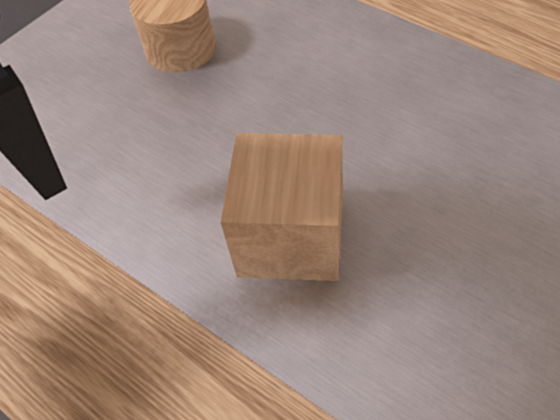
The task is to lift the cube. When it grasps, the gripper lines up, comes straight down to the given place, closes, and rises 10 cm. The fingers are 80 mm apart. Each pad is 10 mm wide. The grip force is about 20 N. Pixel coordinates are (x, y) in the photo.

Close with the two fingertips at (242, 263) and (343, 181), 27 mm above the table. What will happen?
A finger hits the cube on the way in.
